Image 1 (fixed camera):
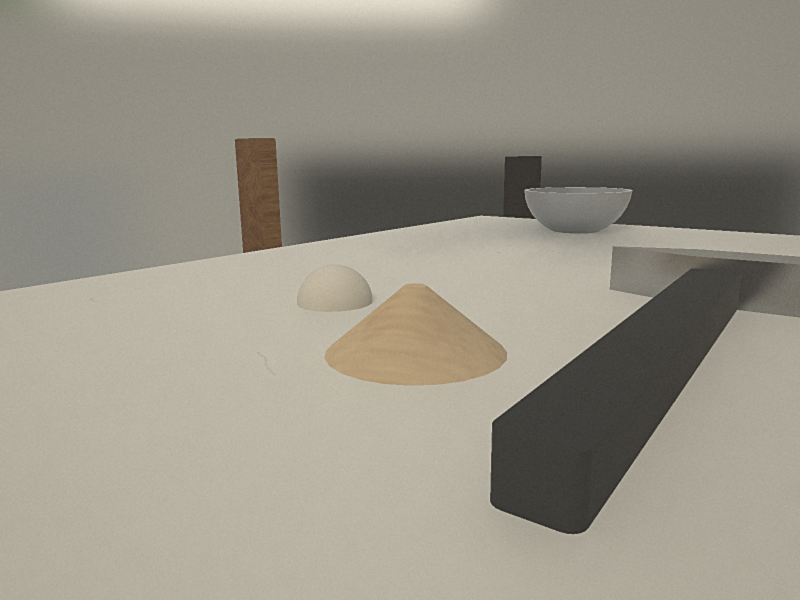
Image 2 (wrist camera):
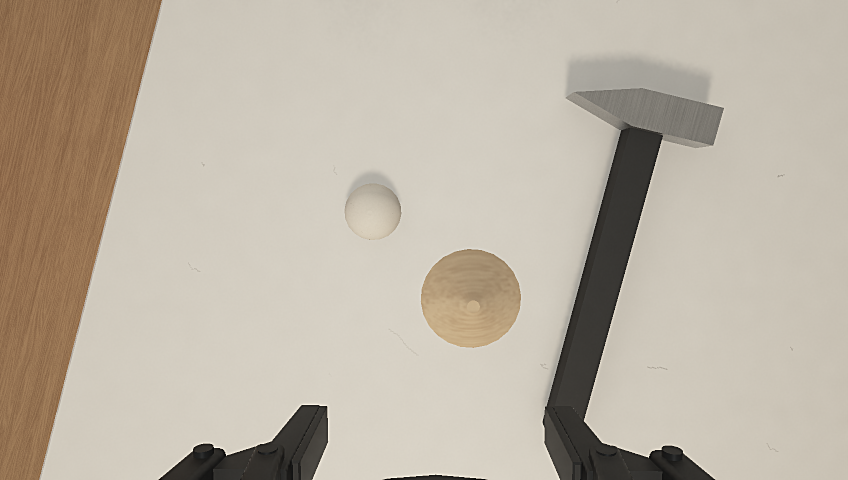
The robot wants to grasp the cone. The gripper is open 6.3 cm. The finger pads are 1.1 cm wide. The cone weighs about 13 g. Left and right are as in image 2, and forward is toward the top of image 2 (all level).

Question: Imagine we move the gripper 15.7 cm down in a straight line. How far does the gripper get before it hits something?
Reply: About 15.0 cm
